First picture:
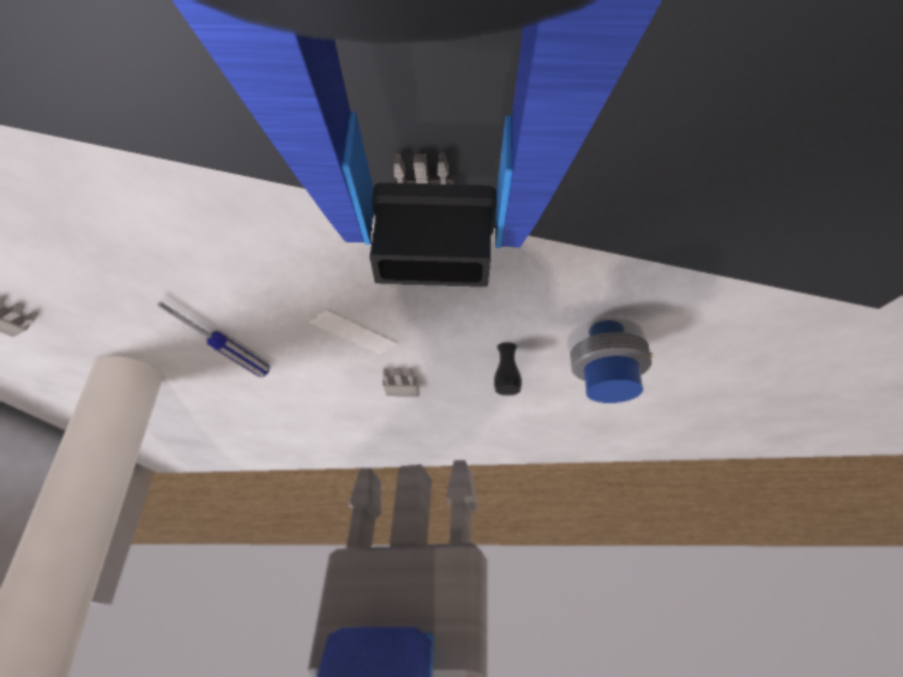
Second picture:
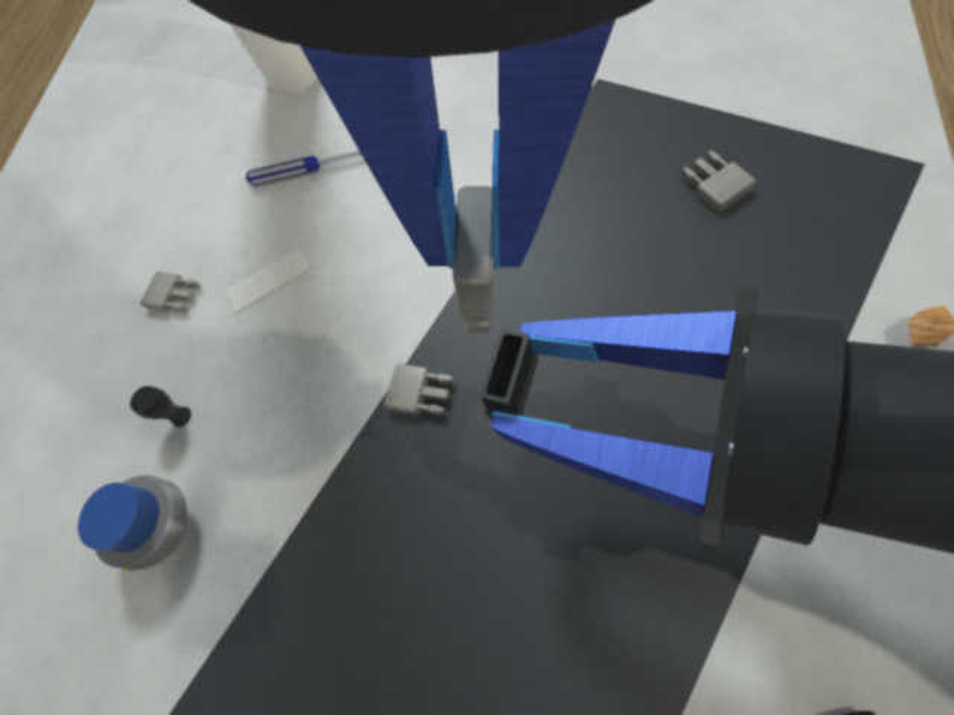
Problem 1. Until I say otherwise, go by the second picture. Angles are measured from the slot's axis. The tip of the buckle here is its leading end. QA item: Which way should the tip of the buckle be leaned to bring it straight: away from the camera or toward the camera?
The tip should be leaned 5° toward the camera.

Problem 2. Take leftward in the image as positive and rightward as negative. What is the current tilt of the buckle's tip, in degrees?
8°

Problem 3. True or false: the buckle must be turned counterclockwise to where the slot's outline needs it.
False
